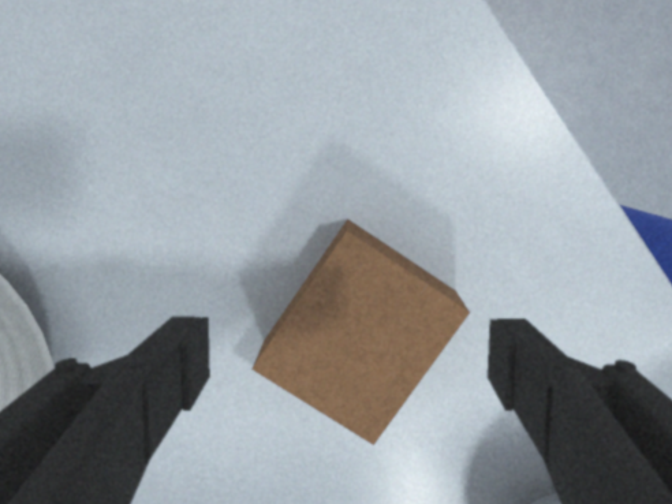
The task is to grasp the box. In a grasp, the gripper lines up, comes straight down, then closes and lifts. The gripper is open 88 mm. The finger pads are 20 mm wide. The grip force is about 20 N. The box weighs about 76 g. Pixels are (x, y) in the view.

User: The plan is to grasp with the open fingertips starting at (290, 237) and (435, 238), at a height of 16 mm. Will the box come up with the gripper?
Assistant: No
